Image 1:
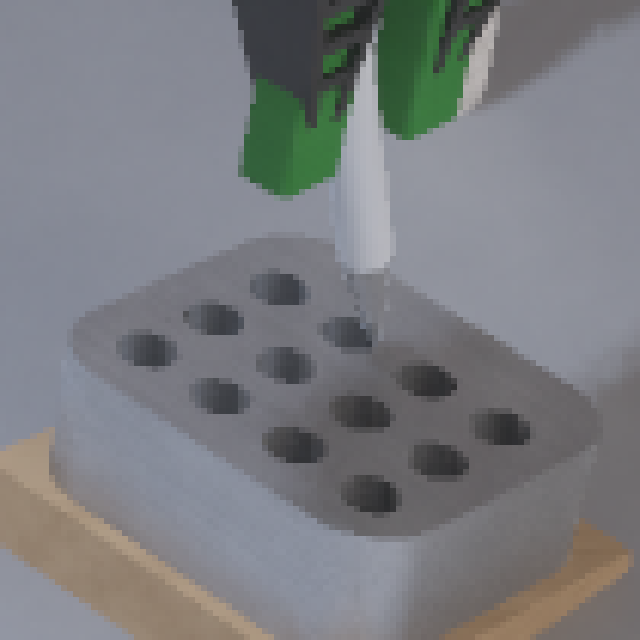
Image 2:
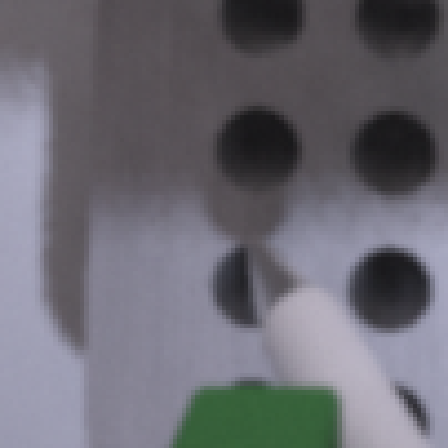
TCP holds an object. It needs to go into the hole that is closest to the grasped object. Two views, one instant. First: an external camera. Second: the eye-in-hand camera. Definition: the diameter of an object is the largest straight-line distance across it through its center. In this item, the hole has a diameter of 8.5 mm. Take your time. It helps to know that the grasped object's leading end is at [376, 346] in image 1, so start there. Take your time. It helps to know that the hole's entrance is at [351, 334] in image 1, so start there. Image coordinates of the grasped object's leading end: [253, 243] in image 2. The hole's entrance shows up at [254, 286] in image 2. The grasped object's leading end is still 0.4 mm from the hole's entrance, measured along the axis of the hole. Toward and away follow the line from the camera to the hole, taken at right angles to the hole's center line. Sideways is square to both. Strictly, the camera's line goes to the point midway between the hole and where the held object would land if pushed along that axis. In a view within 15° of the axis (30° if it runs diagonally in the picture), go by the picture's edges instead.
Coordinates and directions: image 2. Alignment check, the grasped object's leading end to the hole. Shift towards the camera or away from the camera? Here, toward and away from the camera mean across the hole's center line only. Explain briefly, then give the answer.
Image 2: leading end at [253, 243], hole at [254, 286]
Image 1: leading end at [376, 346], hole at [351, 334]
Let g be the gap along the axis, d the offset away from image 2's camera, and s the offset to the right in image 2
s ≈ -1.6 mm
In image 2 it looks -3.5 mm out along the axis: 0.44 g + 0.9 d + 0.01 s = -3.5
In image 1 it looks -0.9 mm out along the axis: 0.85 g + 0.44 d - 0.3 s = -0.9
Solving: g = 0.5 mm, d = -4.1 mm
So: away
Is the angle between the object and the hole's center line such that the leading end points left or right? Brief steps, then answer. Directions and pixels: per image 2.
Leading end at [253, 243]
30 mm back along its center line: [334, 385]
If it were straight, that would be at [185, 402]
The difference has a component of 131.9 px right
At about 12.32 px/mm, that's 131.9 / 12.32 = 10.7 mm
Its rear end leans asin(10.7 / 30) = 21° that way, so its leading end points left
So: left
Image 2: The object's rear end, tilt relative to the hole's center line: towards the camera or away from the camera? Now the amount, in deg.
towards, 9 deg
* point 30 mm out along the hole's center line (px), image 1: [391, 146]
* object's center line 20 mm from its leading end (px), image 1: [365, 250]
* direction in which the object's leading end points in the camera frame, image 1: [0.13, 0.60, 0.79]
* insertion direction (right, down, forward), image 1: [-0.14, 0.81, 0.58]
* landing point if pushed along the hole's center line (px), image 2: [254, 241]
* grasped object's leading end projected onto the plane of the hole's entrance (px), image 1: [375, 349]
